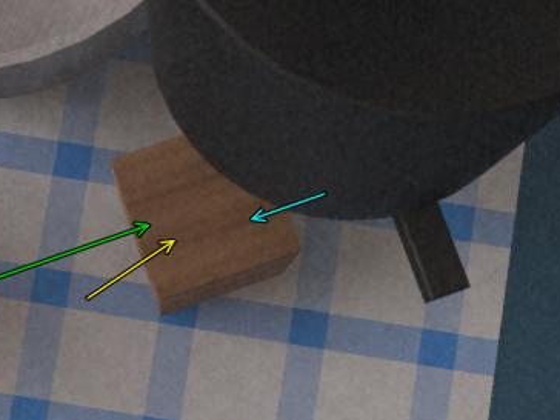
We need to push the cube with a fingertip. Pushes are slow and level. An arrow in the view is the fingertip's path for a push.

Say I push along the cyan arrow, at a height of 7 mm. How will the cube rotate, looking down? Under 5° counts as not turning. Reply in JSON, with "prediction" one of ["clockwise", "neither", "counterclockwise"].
{"prediction": "neither"}
